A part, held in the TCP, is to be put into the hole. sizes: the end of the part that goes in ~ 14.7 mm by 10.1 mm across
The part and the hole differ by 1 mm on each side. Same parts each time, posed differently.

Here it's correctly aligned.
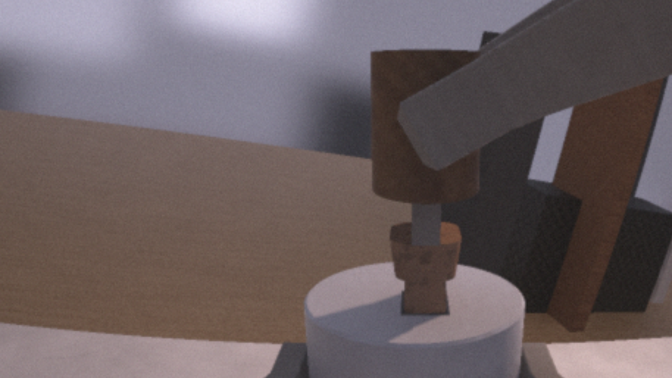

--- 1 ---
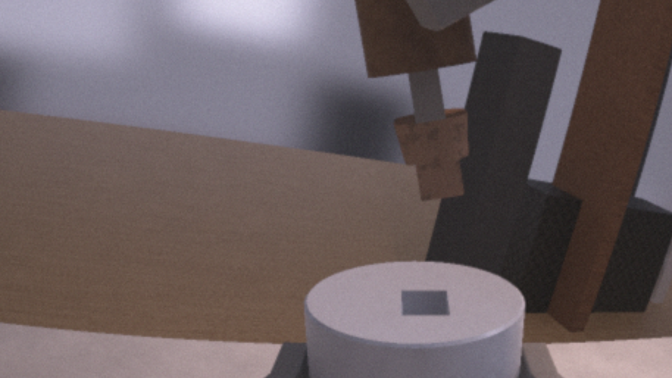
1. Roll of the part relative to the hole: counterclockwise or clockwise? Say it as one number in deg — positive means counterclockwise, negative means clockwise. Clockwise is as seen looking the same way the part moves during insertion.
-0.2
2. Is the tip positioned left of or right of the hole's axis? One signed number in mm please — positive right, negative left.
3.9
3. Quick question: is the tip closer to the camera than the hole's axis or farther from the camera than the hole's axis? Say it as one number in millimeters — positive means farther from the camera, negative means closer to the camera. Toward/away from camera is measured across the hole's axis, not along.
0.3
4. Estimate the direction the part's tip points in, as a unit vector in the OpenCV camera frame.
[0.16, 0.96, 0.25]
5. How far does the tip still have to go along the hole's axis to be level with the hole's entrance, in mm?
29.0 mm

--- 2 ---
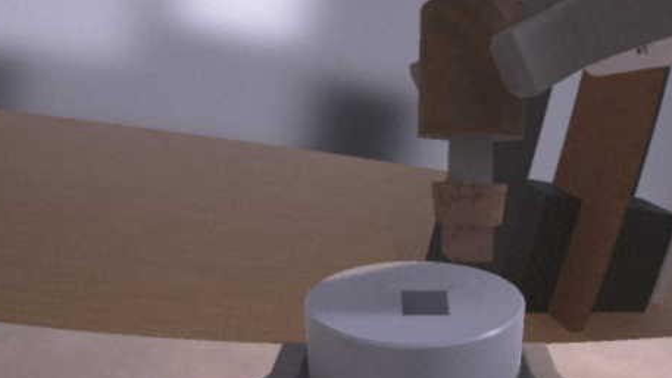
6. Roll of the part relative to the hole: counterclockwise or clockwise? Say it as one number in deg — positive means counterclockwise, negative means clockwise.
7.0
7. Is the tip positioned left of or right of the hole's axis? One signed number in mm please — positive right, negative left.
10.2
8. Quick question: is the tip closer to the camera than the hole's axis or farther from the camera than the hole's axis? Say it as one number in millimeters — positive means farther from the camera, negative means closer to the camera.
0.8
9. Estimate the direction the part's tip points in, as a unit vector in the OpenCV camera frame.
[-0.03, 1.00, 0.06]
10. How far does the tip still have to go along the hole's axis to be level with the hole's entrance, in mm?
12.1 mm

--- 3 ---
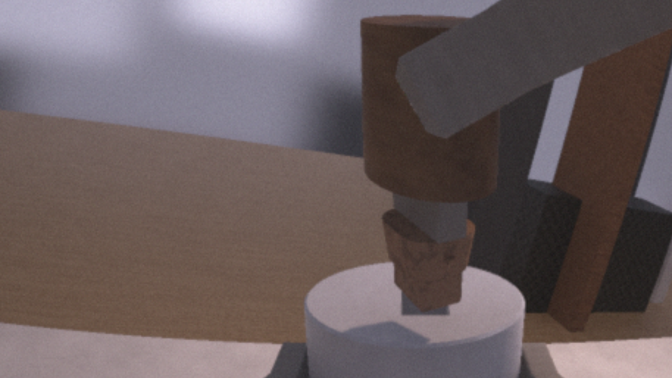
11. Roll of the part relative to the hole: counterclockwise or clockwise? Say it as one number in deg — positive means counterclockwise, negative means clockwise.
27.1
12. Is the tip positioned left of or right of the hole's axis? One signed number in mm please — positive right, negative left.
0.5
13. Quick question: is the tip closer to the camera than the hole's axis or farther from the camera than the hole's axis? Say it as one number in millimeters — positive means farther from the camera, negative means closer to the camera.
-10.6
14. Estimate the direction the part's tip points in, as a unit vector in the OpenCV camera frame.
[0.00, 0.93, 0.38]
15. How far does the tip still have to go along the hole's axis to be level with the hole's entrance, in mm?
6.7 mm
